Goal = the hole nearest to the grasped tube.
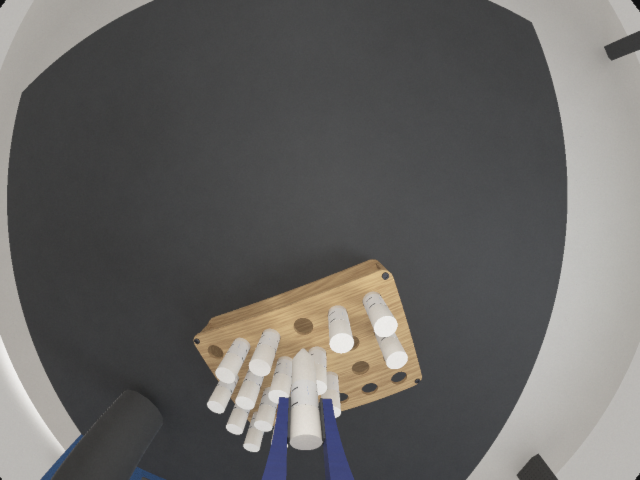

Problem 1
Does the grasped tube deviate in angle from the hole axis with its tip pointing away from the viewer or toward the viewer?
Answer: toward
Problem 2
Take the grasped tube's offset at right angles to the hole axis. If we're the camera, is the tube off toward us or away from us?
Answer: away from us
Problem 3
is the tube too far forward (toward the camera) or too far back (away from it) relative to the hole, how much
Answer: too far back, 6.2 mm
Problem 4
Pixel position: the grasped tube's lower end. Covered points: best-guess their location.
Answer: (303, 350)
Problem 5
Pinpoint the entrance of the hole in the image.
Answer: (303, 326)
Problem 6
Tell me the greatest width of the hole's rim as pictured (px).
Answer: 20
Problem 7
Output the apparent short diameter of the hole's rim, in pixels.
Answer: 17
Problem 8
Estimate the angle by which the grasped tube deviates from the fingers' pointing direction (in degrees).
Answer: 8
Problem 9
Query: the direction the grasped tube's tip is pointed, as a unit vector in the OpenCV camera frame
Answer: [-0.07, -0.19, 0.98]
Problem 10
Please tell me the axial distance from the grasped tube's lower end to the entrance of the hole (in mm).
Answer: 24.8
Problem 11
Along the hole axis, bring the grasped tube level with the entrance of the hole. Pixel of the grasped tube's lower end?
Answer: (305, 333)
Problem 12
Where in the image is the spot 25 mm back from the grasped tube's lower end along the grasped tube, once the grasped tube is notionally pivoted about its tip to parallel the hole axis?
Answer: (300, 372)
